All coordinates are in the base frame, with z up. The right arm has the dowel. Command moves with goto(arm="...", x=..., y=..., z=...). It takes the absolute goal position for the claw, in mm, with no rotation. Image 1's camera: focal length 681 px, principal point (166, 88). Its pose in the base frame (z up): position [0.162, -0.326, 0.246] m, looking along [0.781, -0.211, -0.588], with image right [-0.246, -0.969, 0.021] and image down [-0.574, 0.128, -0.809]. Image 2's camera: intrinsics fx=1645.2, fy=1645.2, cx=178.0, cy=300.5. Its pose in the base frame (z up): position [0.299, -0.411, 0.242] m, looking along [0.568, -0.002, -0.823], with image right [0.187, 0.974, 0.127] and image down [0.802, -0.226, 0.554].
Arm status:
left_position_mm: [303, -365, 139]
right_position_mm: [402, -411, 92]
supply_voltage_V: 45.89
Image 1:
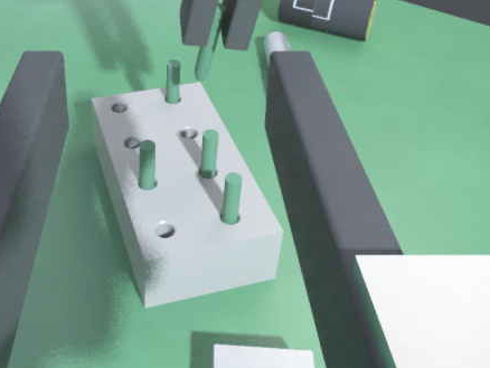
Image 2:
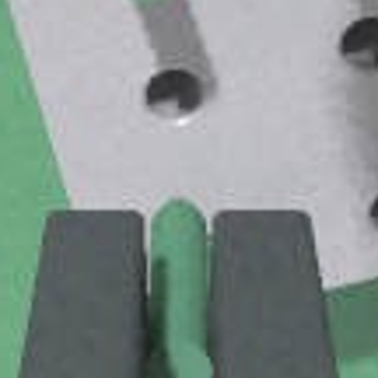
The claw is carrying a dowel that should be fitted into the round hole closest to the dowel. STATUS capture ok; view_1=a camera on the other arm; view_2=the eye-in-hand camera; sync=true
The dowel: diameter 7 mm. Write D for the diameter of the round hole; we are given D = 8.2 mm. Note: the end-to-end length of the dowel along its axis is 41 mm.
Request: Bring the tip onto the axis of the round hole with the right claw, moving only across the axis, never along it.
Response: goto(arm="right", x=403, y=-407, z=92)
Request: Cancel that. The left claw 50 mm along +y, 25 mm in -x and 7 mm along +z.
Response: goto(arm="left", x=278, y=-315, z=146)
